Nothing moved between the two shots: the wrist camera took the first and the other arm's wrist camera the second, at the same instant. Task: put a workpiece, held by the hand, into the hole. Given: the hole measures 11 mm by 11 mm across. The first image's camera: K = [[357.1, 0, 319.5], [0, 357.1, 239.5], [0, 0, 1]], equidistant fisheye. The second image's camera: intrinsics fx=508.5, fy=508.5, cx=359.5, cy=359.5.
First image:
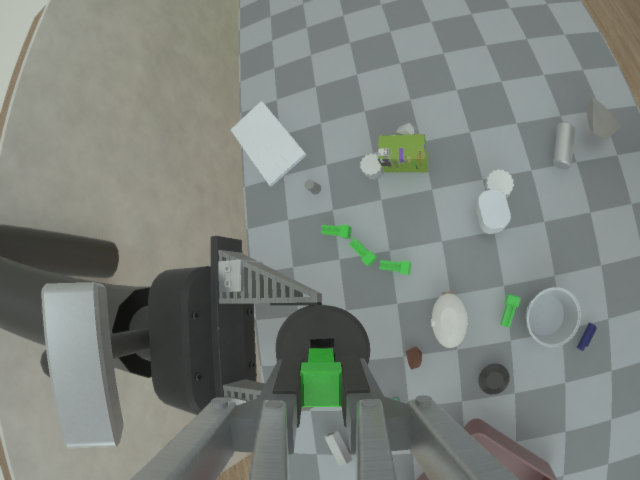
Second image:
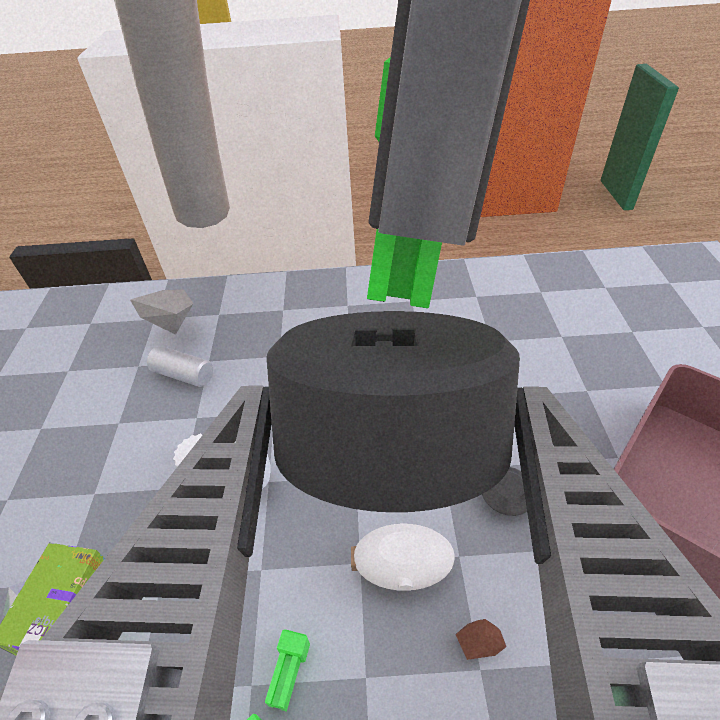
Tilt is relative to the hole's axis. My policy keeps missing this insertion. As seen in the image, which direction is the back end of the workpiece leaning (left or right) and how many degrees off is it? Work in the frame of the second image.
Right, 8.9 degrees
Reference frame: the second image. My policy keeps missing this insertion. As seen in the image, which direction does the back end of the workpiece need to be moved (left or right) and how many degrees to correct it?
Left, 8.9 degrees
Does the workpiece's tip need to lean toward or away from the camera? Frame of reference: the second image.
It needs to lean toward the camera.
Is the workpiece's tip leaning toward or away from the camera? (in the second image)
It's leaning away from the camera.
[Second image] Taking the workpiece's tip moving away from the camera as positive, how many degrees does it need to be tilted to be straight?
-7.8°
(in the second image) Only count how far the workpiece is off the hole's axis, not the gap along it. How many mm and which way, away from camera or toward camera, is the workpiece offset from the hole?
1.9 mm toward the camera.
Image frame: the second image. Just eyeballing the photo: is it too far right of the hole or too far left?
It's too far right.
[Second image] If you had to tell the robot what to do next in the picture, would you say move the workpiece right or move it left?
I'd say move it left.
